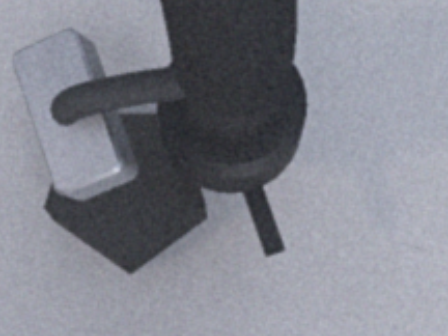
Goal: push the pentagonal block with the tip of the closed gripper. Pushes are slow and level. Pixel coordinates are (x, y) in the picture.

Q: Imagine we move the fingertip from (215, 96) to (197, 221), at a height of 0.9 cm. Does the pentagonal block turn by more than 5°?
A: Yes
